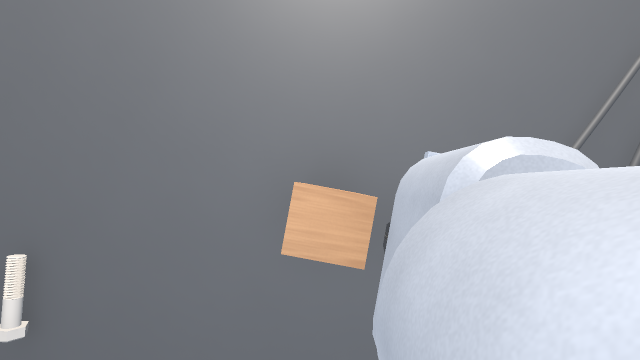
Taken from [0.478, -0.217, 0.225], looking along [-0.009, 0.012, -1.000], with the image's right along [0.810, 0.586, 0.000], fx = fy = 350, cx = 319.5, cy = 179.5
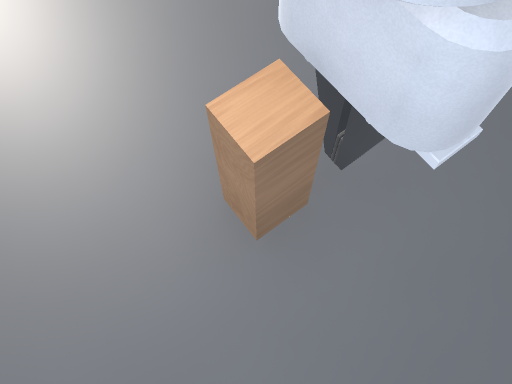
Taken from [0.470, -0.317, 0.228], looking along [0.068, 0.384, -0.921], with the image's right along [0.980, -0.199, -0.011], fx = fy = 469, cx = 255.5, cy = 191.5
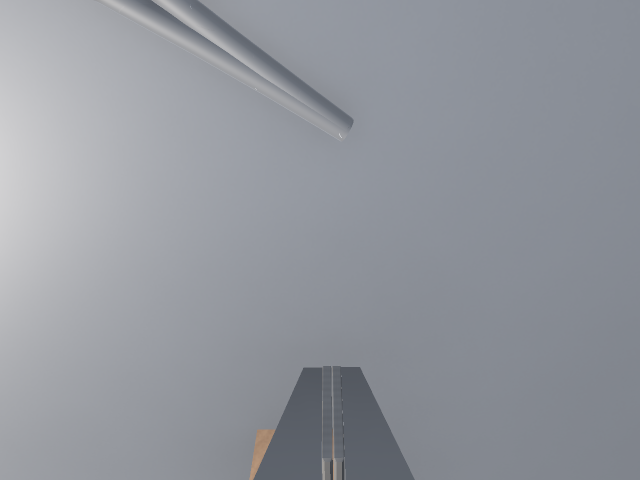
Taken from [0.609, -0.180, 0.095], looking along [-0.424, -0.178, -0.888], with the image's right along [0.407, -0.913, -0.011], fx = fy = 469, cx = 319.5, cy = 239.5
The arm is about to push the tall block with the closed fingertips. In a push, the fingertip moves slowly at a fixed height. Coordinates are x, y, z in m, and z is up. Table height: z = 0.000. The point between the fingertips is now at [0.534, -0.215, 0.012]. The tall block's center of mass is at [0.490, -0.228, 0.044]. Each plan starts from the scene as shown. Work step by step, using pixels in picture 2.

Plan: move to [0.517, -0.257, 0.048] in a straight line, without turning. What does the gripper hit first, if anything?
Path of the gripper's tip: [343, 154] to [344, 209]
Height above the table: 0.012 m to 0.048 m
After 0.034 m, a finger hits the tall block at [312, 93].
Answer: The tall block

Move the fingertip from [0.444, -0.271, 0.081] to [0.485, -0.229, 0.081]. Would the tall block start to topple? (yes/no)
Center of mass: [266, 163]
Path: [154, 258] to [254, 123]
The push is 0.081 m up, and the edge of the base is 0.018 m past the center of mass.
Tipping takes table friction over about 0.2, and most tables have more.
Answer: yes

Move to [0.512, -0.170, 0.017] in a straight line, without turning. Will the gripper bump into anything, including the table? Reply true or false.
Path of the gripper's tip: [343, 154] to [283, 85]
Height above the table: 0.012 m to 0.017 m
Nothing is in the way.
Answer: false
